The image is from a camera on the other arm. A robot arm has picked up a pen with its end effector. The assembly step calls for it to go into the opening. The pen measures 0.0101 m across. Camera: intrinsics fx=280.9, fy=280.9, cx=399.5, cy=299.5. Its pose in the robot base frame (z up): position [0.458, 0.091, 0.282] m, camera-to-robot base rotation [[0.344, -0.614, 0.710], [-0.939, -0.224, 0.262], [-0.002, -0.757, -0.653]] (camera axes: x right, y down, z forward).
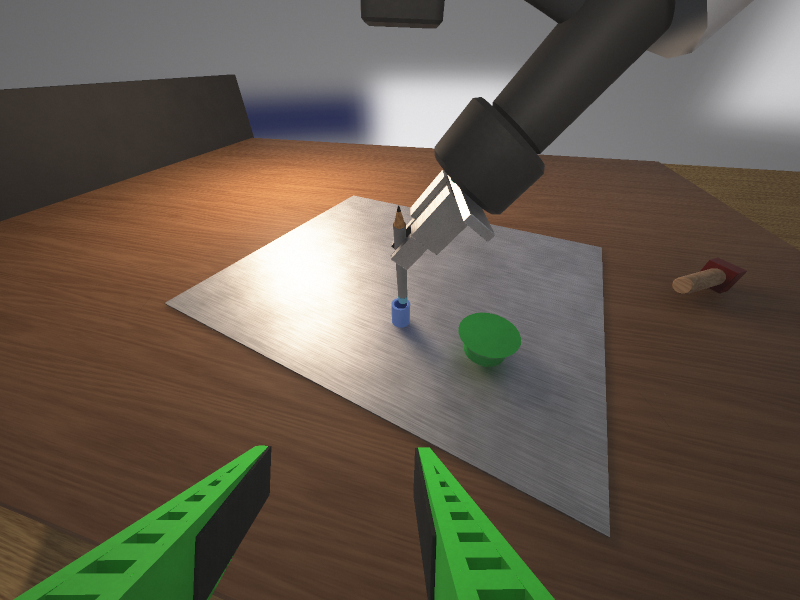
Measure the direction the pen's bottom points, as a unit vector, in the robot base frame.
[0.31, 0.08, -0.95]
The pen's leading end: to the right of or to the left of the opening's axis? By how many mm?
2.4 mm right
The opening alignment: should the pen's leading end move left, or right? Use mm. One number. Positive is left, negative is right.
2.4
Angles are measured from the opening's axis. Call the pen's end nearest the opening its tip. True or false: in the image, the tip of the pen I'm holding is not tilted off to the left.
True
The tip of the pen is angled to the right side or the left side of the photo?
It is angled to the right side.
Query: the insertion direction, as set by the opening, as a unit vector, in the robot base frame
[0.00, 0.00, -1.00]
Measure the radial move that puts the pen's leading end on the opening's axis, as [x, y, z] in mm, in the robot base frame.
[-2.0, 1.8, 0.0]
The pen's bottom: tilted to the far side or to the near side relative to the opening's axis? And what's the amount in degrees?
18 degrees to the far side
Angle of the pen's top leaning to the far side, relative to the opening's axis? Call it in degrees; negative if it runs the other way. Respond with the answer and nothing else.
-18
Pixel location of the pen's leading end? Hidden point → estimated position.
(402, 300)
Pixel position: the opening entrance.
(400, 303)
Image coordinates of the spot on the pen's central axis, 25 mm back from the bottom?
(402, 288)
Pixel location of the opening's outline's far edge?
(400, 299)
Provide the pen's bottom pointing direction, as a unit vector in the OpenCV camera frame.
[0.03, 0.51, 0.86]
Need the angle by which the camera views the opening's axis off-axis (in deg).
48
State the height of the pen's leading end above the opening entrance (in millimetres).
3.6
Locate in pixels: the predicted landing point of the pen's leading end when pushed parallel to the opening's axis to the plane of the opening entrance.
(402, 303)
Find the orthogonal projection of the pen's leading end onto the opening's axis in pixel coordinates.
(400, 301)
